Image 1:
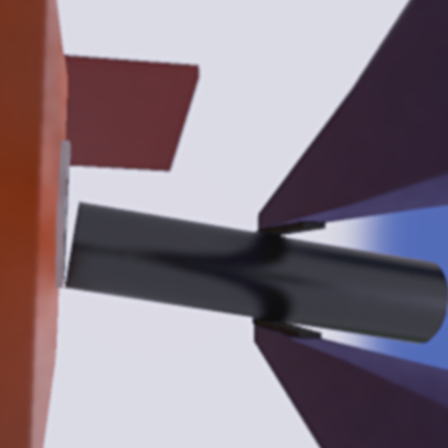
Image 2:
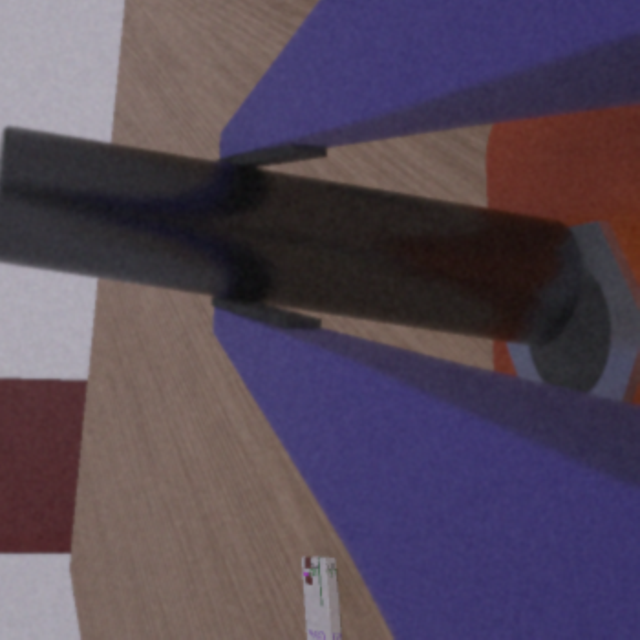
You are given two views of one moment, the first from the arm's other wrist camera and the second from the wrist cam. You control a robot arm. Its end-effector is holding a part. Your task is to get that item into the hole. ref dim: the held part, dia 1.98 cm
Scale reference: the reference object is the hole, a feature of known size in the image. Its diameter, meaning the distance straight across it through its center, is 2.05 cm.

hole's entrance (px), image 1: (66,213)
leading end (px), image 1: (71,244)
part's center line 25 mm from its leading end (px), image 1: (180,262)
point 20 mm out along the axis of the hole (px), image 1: (158,218)
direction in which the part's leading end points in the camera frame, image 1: [-0.98, -0.16, -0.11]
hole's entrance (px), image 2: (566,328)
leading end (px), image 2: (540,282)
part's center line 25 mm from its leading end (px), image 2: (386,256)
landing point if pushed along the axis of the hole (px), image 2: (548,282)
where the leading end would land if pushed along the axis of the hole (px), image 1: (65,244)
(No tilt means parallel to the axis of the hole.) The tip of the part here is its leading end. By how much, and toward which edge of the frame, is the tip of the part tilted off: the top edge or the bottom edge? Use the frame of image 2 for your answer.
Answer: 7° toward the bottom edge
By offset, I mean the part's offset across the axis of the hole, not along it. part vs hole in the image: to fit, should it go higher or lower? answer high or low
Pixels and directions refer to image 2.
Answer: low
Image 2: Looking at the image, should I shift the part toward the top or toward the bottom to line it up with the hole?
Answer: Shift it toward the bottom of the image.
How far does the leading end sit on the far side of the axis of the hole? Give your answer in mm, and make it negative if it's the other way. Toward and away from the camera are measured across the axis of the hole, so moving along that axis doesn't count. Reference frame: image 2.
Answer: 4.3
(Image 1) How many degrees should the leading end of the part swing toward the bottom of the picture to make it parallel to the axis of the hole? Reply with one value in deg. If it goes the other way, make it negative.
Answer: 7
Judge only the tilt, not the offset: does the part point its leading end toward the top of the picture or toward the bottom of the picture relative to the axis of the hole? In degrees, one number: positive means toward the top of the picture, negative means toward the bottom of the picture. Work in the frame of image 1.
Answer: 7
